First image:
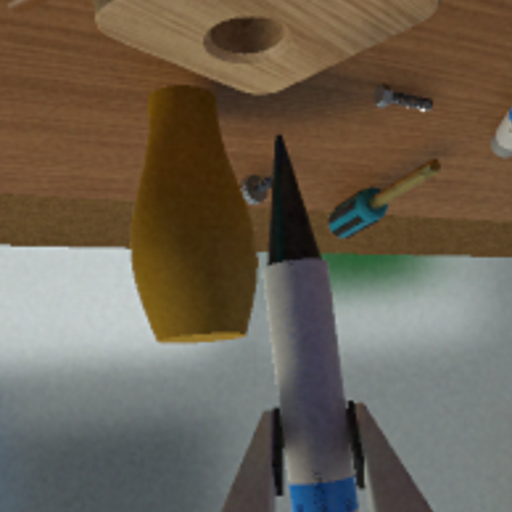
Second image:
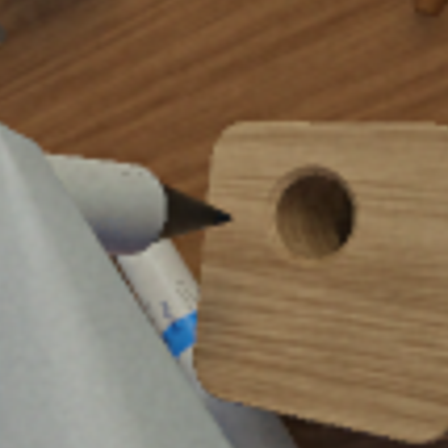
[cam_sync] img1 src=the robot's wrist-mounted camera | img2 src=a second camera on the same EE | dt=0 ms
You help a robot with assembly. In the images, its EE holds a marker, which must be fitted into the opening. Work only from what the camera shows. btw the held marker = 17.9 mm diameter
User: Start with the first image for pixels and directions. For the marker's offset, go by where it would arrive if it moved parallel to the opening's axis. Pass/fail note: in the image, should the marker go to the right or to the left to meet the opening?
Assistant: To the left
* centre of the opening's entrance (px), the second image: (309, 216)
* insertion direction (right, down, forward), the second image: [0.70, 0.13, 0.70]
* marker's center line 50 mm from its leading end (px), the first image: (301, 320)
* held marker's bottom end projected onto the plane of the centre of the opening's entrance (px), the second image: (284, 225)
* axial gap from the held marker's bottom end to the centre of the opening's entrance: 24.2 mm
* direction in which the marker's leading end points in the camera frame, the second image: [0.72, 0.09, 0.68]

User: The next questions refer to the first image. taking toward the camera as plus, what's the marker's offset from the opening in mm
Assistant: -2.8 mm
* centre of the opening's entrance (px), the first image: (247, 41)

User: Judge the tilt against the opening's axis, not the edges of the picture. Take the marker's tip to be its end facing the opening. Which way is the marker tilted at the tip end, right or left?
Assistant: Left

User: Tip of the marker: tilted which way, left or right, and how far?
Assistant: 2° to the left
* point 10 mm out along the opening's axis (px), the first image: (251, 79)
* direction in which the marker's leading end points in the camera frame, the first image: [-0.12, -0.99, 0.01]
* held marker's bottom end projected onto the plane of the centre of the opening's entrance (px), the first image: (271, 45)
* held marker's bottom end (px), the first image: (278, 135)
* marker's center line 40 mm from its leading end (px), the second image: (113, 208)
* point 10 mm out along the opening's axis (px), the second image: (288, 212)
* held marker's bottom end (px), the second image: (229, 217)
